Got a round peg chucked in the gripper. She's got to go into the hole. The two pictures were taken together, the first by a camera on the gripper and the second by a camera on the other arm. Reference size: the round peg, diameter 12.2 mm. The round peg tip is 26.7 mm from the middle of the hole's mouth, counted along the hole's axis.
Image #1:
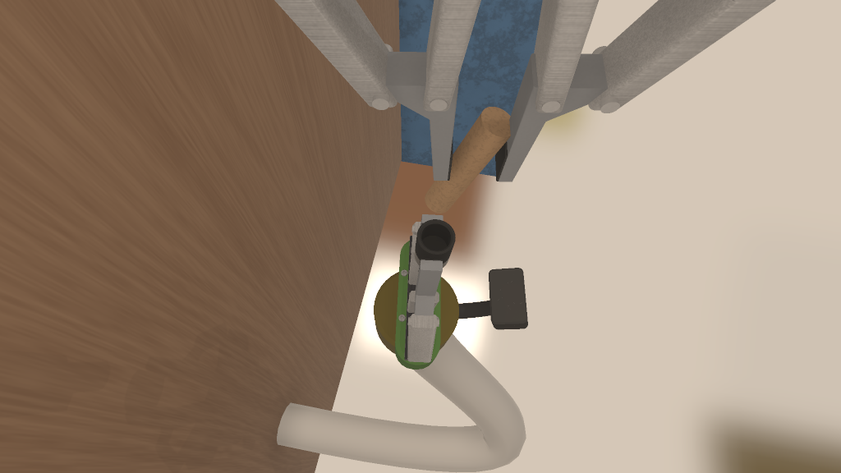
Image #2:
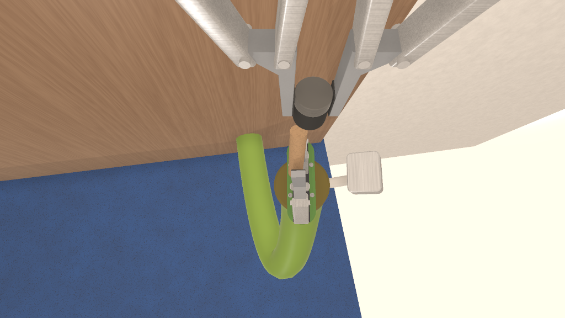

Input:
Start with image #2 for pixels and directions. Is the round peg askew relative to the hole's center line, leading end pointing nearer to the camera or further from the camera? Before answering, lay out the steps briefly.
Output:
Leading end at (298, 131)
30 mm back along its center line: (296, 156)
If it were straight, that would be at (296, 147)
The difference has a component of 9.1 px nearer to the camera
At about 1.19 px/mm, that's 9.1 / 1.19 = 7.6 mm
Its rear end leans asin(7.6 / 30) = 15° that way, so its leading end points further from the camera
=> Further

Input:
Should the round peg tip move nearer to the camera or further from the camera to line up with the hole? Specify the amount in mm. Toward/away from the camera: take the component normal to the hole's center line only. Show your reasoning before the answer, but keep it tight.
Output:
Image #2: leading end at (298, 131), hole at (309, 115)
Image #1: leading end at (437, 200), hole at (436, 236)
Let g be the gap along the axis, d the offset away from image #2's camera, and s the offset to the right in image #2
s ≈ -4.7 mm
In image #2 it looks 11.8 mm out along the axis: 0.48 g - 0.88 d - 0.03 s = 11.8
In image #1 it looks -3.1 mm across the axis (right is positive): -0.92 d + 0.38 s = -3.1
Solving: g = 26.9 mm, d = 1.4 mm
=> Nearer, 1.4 mm
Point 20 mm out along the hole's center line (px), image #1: (441, 217)
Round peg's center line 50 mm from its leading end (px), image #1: (492, 128)
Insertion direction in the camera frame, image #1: [-0.06, 0.43, 0.90]
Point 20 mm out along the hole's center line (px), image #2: (306, 130)
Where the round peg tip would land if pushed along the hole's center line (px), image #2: (301, 112)
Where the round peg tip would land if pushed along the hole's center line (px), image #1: (432, 228)

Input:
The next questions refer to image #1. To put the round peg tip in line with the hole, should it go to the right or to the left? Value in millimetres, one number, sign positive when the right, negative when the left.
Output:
+3.0
